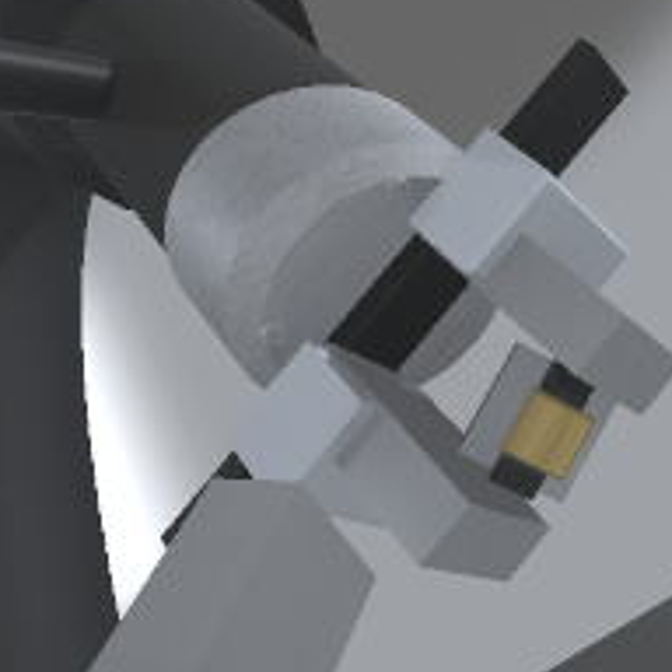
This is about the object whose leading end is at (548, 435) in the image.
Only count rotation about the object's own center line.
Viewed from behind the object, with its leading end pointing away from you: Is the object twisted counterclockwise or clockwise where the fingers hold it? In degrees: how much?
9.7 deg clockwise

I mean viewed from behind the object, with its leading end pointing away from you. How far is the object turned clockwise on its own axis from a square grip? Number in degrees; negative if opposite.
9.7

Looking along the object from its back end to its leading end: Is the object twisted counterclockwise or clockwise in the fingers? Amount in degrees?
9.7 deg clockwise

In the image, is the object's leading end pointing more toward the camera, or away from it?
Toward
